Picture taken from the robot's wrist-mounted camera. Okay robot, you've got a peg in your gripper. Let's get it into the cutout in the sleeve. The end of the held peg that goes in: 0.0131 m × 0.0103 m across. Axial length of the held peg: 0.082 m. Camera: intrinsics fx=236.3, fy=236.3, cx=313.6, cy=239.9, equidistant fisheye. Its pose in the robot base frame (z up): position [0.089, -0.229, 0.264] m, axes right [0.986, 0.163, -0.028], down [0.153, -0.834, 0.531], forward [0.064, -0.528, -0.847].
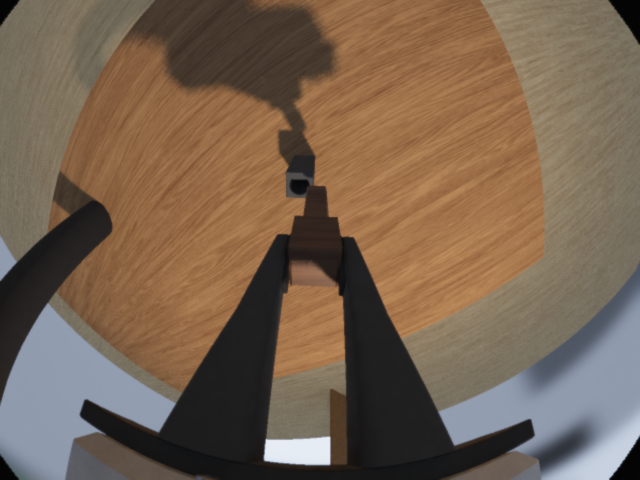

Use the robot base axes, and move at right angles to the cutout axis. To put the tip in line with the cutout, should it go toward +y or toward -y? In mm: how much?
-y, 5.8 mm
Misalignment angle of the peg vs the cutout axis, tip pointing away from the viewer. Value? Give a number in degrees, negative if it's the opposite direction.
0.3
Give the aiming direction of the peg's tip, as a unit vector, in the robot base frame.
[-0.01, -0.01, -1.00]
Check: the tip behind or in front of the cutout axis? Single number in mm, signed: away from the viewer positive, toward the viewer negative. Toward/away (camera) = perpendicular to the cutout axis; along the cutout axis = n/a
-5.8
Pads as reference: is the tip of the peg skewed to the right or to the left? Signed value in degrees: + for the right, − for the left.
-0.4
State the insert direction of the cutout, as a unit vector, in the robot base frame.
[0.00, 0.00, -1.00]
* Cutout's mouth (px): [299, 185]
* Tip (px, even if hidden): [316, 190]
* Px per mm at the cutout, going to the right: 1.3
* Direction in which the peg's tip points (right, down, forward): [0.02, -0.53, 0.85]
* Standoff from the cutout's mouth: 21.3 mm
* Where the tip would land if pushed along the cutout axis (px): [317, 180]
